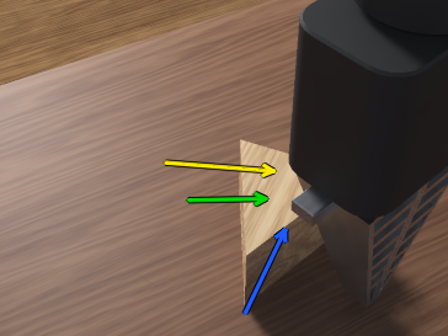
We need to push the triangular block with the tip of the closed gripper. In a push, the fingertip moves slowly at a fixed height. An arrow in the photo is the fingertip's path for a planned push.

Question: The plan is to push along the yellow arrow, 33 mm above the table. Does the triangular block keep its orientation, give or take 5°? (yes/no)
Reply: no

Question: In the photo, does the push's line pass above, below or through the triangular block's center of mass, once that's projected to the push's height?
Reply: Above it

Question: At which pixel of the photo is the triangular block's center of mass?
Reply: (279, 213)

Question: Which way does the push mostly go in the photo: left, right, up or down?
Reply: right

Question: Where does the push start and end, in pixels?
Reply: From (166, 162) to (273, 171)
